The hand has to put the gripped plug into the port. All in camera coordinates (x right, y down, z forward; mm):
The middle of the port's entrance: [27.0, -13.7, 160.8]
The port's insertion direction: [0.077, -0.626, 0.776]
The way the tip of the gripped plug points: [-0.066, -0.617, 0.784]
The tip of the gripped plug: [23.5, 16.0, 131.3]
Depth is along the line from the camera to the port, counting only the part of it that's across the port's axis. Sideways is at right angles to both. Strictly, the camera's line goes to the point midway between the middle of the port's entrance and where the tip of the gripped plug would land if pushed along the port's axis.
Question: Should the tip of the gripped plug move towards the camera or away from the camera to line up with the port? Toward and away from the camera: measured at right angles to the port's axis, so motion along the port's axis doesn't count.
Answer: Towards

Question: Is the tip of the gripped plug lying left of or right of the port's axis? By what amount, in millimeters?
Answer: Left, 1 mm

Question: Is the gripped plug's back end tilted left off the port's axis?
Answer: No
